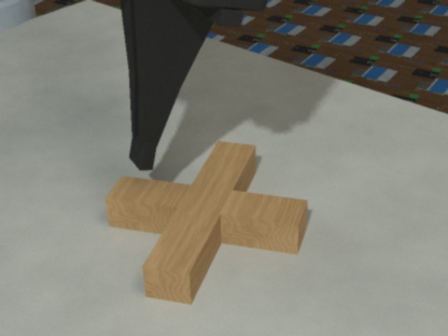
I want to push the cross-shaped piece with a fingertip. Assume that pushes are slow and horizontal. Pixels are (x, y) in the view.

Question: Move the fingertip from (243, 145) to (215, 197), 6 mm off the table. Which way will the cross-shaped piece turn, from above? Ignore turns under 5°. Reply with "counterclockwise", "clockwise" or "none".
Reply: none

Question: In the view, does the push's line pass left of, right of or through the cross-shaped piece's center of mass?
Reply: Through it

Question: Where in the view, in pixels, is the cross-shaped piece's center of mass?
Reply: (206, 213)
